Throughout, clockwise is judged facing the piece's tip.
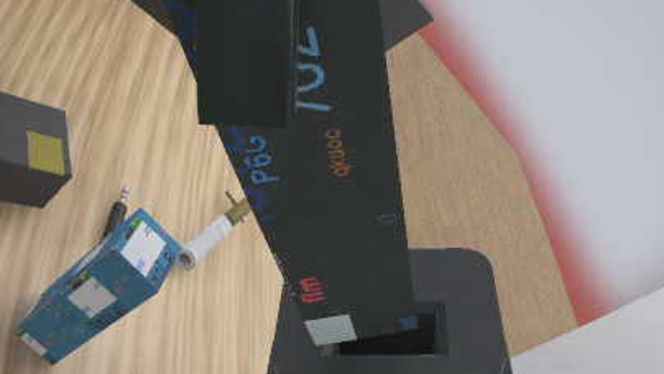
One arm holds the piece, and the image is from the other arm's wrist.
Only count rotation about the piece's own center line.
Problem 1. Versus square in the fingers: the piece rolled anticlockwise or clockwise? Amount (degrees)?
clockwise, 5°

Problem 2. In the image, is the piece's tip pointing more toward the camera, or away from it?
away
